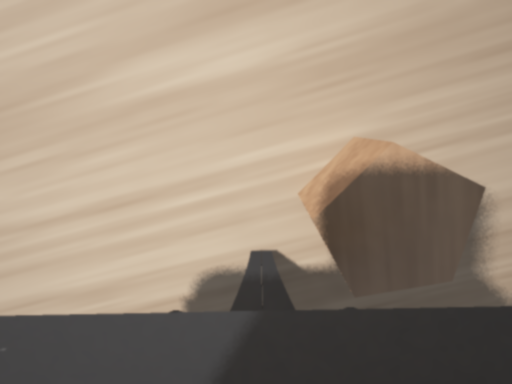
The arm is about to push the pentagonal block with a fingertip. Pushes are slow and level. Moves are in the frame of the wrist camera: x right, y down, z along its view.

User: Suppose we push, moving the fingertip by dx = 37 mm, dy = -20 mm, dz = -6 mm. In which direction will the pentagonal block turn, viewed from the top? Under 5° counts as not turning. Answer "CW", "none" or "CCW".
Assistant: none

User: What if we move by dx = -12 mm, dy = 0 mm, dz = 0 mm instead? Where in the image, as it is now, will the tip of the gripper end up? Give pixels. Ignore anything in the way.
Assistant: (233, 257)

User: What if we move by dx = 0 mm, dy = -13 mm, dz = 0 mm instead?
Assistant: (261, 227)

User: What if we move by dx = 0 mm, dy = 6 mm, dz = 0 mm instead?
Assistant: (261, 270)

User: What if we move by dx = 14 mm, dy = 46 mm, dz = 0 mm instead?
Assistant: (293, 361)

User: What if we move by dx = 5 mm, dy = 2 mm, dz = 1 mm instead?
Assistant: (272, 261)
